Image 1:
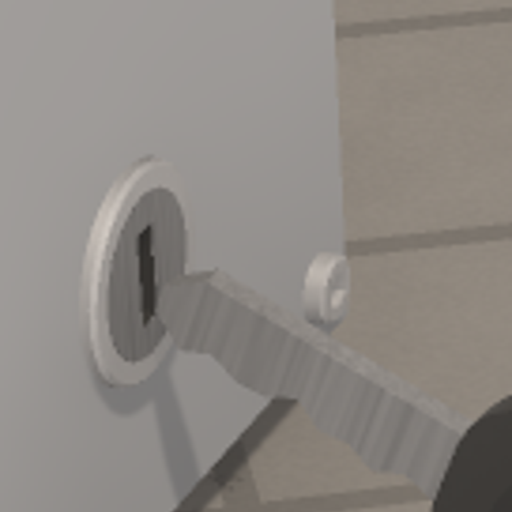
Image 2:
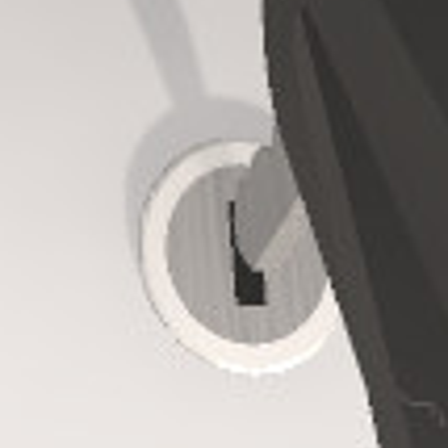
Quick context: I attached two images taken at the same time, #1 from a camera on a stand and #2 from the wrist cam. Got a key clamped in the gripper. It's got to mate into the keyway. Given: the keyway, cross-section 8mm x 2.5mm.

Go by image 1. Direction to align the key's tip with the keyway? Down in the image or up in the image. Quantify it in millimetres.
Up, 1.1 mm

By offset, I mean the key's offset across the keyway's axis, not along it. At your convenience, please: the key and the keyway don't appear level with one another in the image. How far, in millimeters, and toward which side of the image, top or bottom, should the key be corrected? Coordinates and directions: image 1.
Toward the top, 1.1 mm

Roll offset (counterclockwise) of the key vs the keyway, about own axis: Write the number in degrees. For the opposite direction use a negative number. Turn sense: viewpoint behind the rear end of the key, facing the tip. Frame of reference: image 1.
0

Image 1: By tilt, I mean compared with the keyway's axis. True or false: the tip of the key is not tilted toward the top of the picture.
False

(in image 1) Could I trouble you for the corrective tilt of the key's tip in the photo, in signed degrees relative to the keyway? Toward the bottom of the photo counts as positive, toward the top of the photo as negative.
+20°

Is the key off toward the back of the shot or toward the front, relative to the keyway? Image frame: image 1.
Toward the back

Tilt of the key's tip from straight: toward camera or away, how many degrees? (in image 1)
Toward, 8°

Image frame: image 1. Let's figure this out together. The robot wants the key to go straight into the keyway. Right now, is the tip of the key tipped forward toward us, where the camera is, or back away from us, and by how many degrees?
Forward toward us, 8 degrees.
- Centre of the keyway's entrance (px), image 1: (146, 274)
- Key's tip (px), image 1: (165, 292)
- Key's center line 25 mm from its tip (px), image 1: (442, 459)
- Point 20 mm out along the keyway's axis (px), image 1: (389, 318)
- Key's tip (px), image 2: (248, 235)
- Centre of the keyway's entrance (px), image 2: (246, 252)
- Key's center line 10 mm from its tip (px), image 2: (278, 186)
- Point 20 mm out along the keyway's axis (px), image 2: (305, 260)
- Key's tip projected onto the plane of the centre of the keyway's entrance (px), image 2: (244, 235)
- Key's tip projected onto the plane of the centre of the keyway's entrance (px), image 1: (148, 289)
